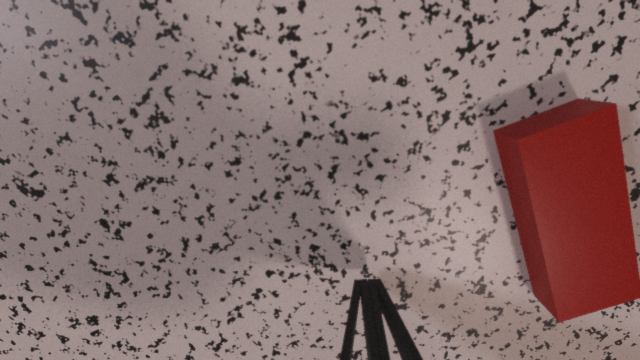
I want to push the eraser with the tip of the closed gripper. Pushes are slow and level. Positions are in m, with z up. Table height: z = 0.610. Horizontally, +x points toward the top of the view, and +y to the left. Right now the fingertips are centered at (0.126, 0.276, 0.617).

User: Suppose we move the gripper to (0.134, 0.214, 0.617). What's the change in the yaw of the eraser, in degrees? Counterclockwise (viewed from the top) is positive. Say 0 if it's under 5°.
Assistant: 35
